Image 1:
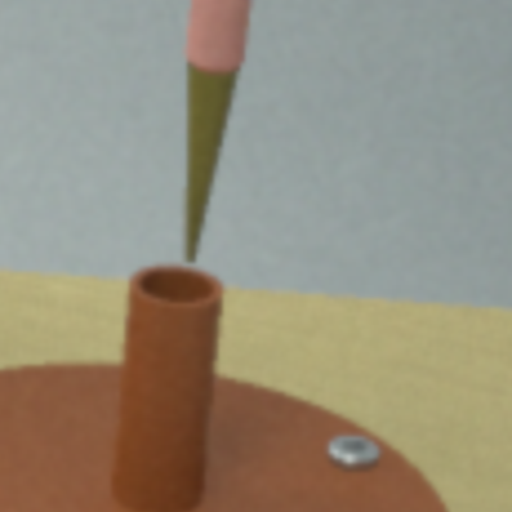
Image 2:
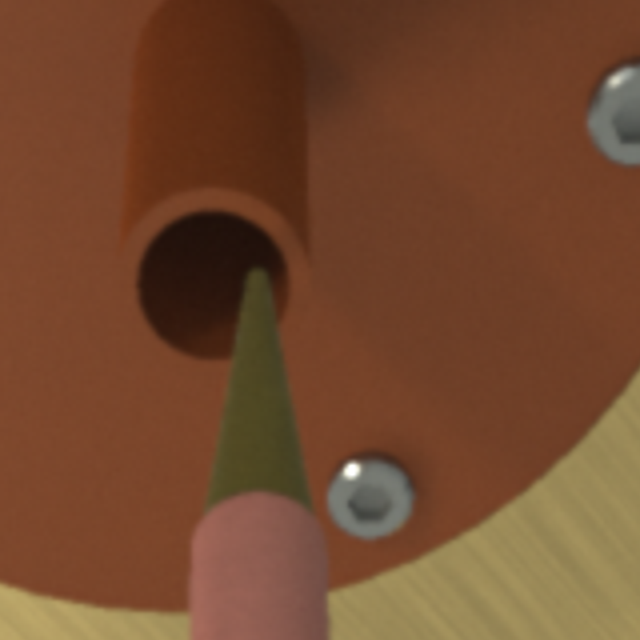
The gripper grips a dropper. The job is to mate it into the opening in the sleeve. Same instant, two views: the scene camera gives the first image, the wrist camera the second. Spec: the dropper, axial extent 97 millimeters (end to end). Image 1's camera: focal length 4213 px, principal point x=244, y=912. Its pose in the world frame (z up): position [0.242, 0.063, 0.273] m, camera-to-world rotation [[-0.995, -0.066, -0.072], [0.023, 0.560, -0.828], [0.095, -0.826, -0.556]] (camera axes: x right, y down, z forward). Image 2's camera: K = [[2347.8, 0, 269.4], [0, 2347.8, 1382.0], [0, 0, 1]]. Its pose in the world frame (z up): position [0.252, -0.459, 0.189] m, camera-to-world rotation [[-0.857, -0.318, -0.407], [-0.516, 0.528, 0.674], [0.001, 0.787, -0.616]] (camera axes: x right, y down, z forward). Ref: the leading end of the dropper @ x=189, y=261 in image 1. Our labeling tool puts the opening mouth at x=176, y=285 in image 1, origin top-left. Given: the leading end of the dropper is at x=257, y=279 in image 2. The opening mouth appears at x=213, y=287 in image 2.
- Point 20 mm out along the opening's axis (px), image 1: x=191, y=131
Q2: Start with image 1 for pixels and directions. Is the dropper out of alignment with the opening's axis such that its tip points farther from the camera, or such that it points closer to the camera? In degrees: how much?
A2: Farther, 1°
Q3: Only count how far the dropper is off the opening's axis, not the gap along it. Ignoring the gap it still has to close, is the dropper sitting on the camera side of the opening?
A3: No
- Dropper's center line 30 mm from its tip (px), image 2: x=259, y=594
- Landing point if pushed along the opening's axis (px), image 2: x=257, y=261
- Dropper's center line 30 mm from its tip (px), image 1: x=218, y=28
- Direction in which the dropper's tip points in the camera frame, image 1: [-0.12, 0.81, 0.57]
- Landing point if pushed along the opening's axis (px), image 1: x=188, y=277
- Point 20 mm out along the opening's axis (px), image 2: x=208, y=473
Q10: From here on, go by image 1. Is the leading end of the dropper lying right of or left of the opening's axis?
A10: Right
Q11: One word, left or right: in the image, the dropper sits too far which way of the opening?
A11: right
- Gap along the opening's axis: 2.1 mm
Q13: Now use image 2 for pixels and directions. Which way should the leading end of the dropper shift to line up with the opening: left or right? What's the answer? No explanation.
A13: Left
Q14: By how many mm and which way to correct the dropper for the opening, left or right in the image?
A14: 2.6 mm left
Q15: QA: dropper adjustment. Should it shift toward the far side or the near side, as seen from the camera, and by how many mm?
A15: Far side, 1.6 mm
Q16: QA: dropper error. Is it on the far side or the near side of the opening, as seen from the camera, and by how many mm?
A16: Near side, 1.6 mm
